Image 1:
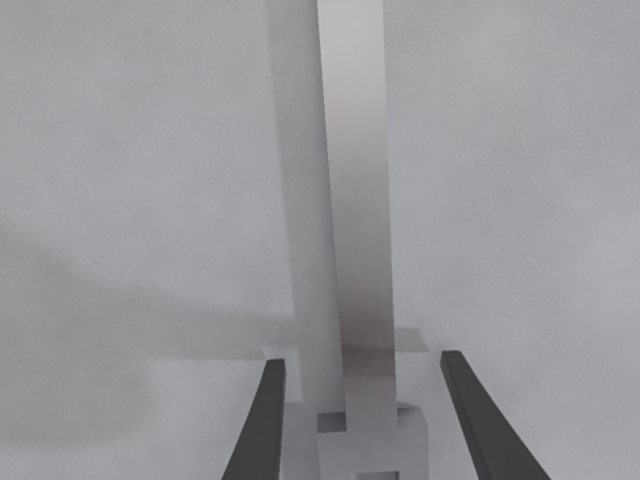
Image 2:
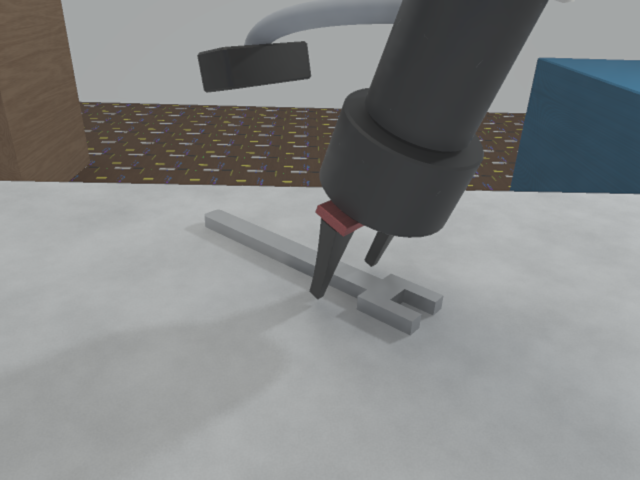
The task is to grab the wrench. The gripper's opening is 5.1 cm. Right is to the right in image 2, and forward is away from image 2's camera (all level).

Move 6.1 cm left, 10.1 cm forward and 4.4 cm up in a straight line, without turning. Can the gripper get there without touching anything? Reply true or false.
true
